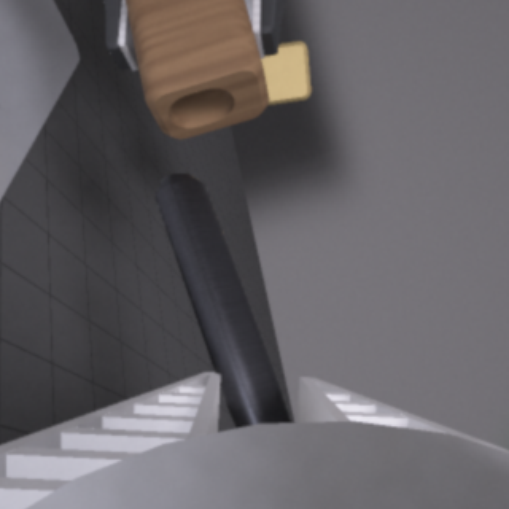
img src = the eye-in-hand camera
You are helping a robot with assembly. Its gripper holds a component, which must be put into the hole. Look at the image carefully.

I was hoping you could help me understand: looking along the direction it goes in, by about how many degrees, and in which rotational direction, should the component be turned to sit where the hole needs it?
40° counterclockwise
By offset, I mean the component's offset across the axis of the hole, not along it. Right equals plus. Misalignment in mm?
-10.4 mm
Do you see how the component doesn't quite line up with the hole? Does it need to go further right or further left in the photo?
It needs to go further right.
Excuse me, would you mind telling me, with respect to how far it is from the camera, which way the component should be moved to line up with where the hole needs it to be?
Nearer the camera
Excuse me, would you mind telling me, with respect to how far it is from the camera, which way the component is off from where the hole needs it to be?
Too far from the camera
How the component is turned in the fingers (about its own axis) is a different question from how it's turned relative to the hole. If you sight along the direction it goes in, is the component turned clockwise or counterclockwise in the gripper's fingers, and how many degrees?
Clockwise, 29 degrees
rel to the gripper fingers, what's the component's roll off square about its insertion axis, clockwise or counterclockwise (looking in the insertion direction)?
clockwise
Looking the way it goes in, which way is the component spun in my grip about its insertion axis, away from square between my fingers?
Clockwise
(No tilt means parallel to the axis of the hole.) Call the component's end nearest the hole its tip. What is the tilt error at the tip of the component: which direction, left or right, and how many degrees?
Left, 7°
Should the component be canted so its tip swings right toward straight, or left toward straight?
Right
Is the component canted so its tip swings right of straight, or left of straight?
Left
